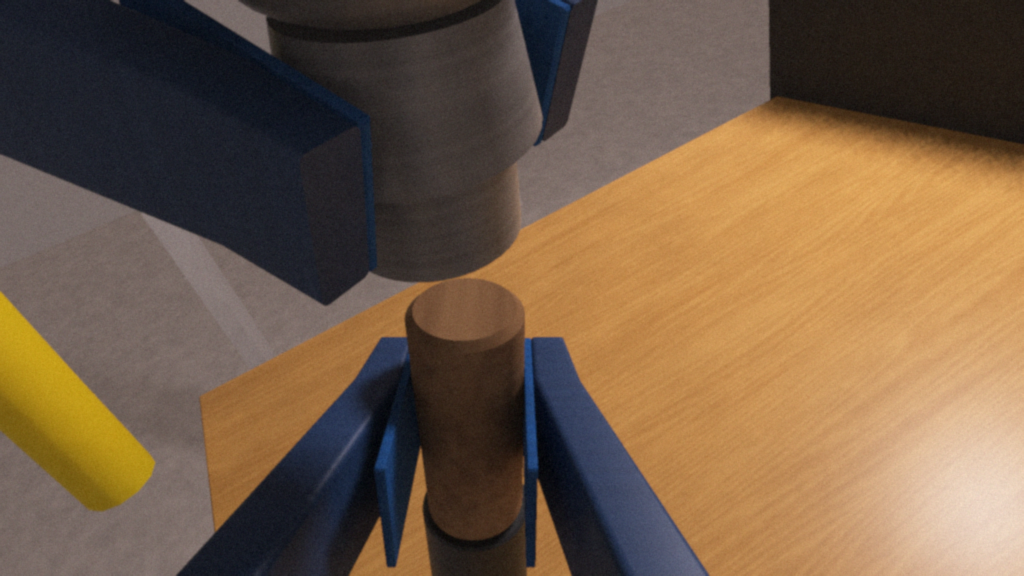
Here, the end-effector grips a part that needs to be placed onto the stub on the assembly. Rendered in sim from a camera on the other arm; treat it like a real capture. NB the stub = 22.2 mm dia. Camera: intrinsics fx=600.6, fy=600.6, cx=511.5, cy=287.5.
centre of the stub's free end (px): [464, 307]
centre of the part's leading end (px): [435, 227]
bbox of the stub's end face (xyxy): [412, 278, 516, 340]
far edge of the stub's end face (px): [462, 278]
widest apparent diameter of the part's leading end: 174 px
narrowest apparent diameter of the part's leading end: 99 px
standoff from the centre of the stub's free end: 21.0 mm
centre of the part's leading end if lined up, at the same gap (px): [458, 203]
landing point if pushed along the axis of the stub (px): [444, 334]
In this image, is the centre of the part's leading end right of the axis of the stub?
no
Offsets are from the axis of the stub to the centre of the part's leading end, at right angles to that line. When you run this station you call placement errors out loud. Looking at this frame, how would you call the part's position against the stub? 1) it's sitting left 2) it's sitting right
1
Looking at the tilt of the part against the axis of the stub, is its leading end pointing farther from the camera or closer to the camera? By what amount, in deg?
6.0 deg farther
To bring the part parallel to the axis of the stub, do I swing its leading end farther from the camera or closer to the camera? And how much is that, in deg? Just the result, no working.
6.0 deg closer
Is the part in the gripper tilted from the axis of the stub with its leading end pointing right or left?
right
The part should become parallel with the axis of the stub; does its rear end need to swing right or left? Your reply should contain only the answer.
right
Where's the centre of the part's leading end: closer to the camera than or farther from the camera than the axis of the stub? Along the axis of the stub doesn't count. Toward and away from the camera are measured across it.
closer
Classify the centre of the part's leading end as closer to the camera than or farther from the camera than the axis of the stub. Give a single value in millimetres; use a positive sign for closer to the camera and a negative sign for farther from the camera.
7.4
